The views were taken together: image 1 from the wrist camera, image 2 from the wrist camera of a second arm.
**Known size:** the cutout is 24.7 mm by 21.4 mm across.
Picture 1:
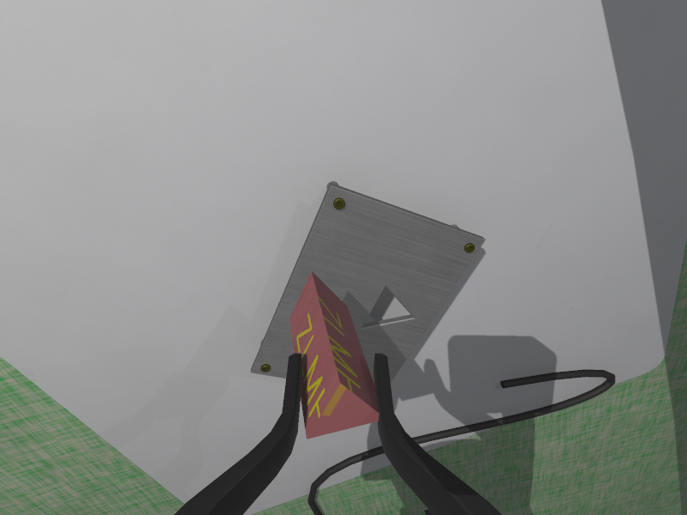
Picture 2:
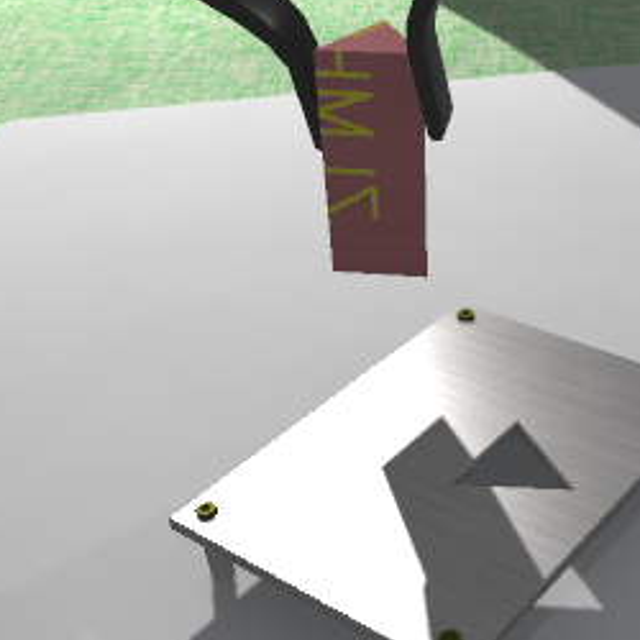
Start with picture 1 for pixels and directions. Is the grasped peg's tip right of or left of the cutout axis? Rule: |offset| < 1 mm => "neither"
left

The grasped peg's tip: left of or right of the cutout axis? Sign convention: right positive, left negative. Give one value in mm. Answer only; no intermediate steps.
-25.1

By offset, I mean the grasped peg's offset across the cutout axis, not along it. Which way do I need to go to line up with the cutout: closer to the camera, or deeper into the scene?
Deeper into the scene.

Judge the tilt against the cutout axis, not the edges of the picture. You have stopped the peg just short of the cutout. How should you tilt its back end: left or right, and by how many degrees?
Left, 2.5°

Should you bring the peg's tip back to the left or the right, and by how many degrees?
The right, 2.5°

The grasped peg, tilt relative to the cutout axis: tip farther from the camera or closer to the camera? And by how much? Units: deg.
closer, 1.3°

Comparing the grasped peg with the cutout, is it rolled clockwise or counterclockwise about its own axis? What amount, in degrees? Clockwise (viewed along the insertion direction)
clockwise, 0.8°
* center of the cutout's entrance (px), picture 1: (387, 311)
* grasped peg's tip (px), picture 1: (316, 299)
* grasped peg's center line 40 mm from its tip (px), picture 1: (340, 395)
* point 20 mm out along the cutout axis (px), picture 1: (400, 342)
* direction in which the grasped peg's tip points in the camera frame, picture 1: [-0.20, -0.51, 0.84]
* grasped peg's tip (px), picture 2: (384, 260)
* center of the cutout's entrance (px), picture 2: (512, 463)
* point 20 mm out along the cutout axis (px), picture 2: (512, 383)
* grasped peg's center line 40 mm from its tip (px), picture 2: (375, 71)
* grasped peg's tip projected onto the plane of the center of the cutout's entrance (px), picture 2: (394, 364)
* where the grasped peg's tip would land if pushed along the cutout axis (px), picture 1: (309, 258)
